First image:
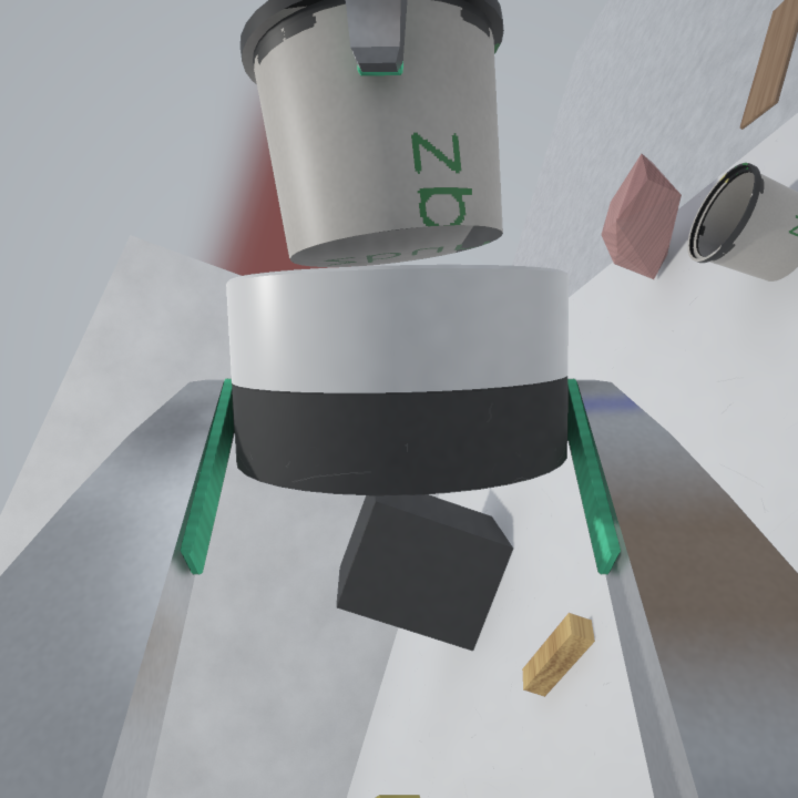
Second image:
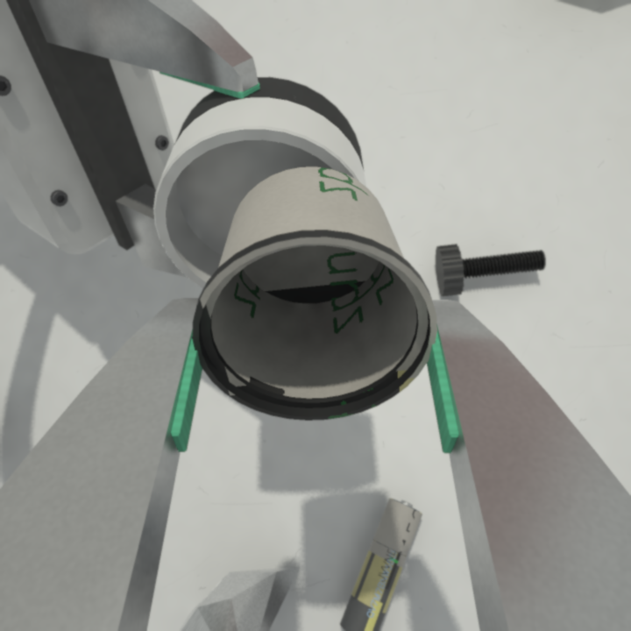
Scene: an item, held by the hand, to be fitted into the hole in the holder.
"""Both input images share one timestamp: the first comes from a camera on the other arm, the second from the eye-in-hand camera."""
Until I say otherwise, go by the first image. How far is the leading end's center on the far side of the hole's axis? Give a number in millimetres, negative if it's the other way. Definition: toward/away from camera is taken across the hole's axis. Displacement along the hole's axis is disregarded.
9.8
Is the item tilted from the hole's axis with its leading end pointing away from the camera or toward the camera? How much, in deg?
Toward, 2°
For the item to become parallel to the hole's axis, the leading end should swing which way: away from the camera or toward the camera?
Away
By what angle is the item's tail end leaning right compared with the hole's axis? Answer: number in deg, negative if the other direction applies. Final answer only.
-5
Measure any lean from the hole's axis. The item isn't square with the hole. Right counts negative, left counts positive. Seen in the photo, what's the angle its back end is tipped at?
5°
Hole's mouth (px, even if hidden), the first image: (397, 279)
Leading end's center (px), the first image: (396, 248)
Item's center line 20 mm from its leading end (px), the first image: (380, 112)
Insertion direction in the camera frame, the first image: [0.02, 0.99, 0.12]
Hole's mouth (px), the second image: (263, 231)
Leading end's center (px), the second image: (309, 242)
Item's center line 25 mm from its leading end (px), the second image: (314, 322)
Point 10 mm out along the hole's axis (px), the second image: (260, 261)
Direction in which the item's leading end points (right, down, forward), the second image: [-0.04, -0.64, 0.77]
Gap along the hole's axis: 5.2 mm
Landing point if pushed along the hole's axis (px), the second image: (309, 227)
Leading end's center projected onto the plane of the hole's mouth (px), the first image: (397, 283)
